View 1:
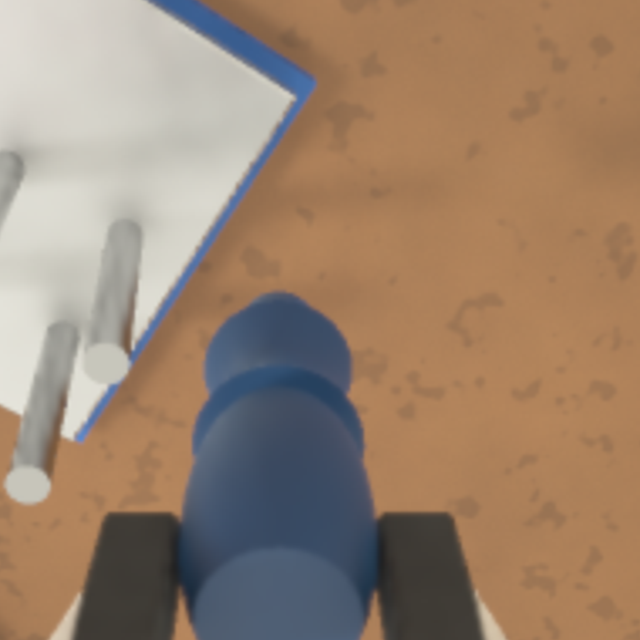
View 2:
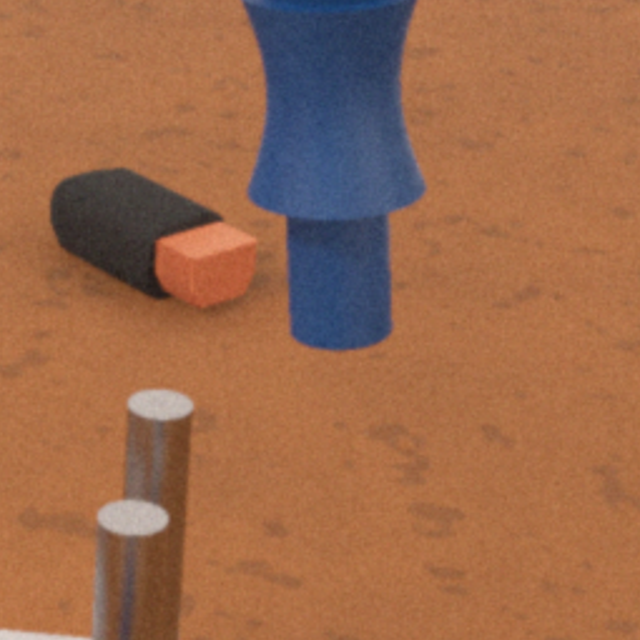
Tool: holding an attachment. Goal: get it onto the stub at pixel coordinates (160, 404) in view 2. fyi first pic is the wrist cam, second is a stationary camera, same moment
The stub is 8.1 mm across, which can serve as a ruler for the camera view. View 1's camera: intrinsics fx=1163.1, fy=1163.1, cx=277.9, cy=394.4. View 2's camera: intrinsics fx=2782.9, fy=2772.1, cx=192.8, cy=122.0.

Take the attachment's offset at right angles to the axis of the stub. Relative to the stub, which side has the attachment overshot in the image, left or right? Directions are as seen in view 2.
Right
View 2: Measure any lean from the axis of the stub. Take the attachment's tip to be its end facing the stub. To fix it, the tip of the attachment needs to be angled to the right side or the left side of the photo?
It needs to be angled to the left side.
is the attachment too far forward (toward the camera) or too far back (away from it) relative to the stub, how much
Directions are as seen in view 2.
too far back, 21.0 mm
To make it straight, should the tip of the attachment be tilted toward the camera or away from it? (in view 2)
The tip should be tilted 3° away from the camera.
